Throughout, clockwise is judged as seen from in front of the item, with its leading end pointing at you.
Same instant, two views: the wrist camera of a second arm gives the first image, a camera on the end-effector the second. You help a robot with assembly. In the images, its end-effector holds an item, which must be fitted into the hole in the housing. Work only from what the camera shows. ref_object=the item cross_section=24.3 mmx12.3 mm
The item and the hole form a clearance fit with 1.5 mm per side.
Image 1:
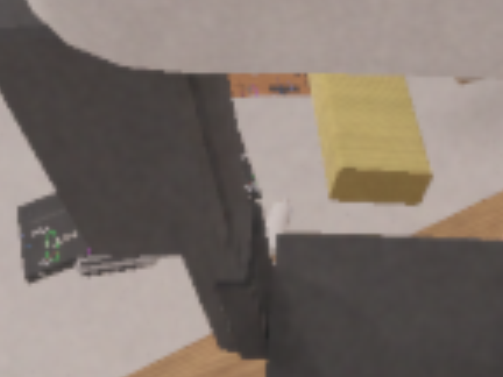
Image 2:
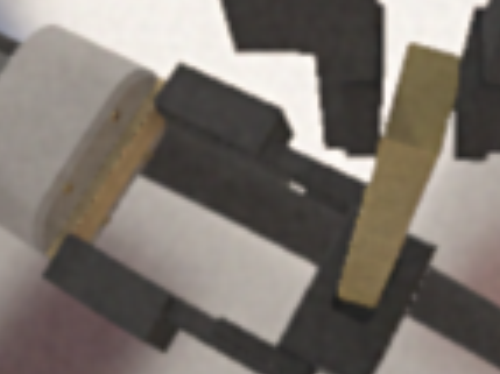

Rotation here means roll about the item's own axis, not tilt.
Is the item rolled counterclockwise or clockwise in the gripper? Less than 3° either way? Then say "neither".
counterclockwise
